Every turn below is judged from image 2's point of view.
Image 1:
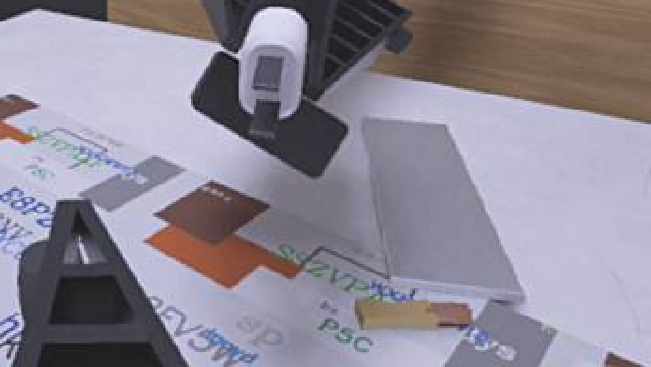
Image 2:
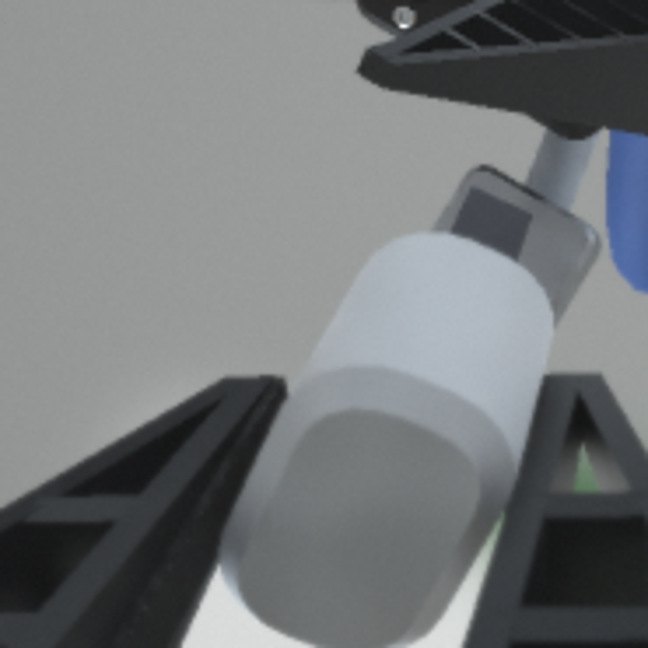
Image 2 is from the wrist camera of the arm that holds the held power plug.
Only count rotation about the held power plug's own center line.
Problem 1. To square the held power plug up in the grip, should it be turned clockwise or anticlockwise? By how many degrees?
Anticlockwise, 29°
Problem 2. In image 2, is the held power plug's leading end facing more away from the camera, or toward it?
Away
